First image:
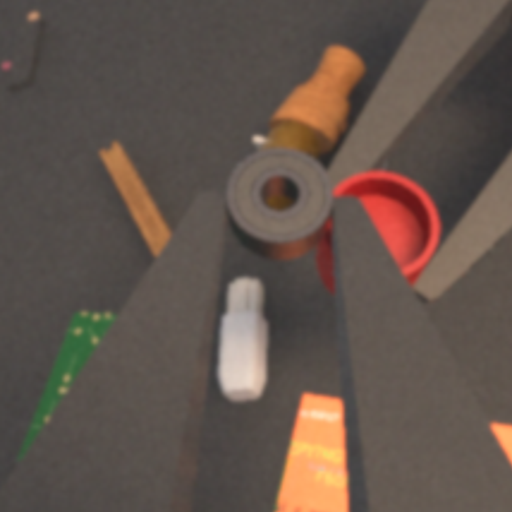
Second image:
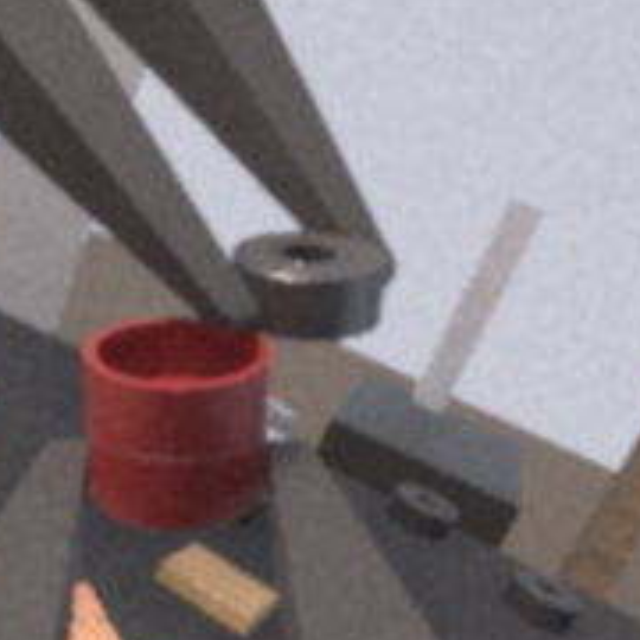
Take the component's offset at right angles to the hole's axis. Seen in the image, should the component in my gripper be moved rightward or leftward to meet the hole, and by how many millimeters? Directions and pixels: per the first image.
Rightward, 24.4 mm
